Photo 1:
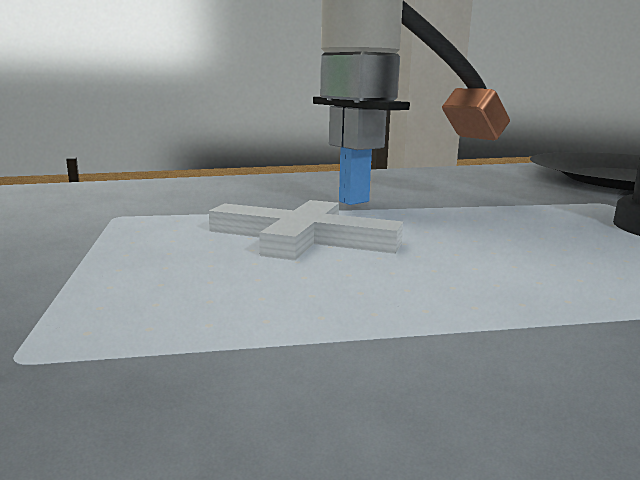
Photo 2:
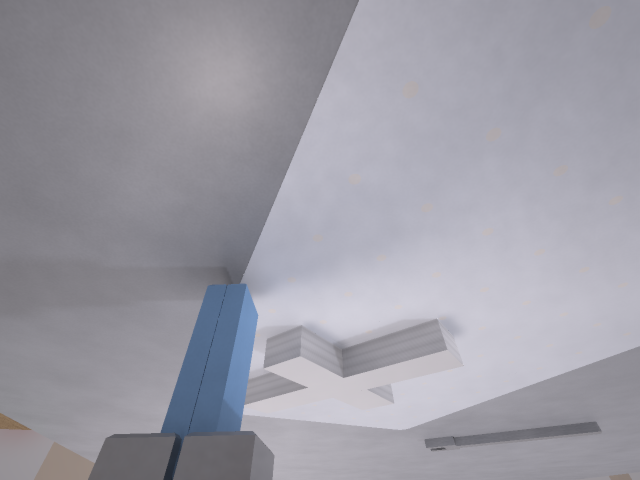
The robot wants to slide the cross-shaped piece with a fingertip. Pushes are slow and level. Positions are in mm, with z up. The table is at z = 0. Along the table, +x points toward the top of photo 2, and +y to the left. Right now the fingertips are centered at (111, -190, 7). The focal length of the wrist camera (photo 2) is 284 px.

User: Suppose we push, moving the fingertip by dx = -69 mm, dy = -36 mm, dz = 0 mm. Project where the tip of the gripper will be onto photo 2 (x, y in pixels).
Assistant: (325, 365)

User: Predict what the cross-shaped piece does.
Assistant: It slides along with almost no turn.
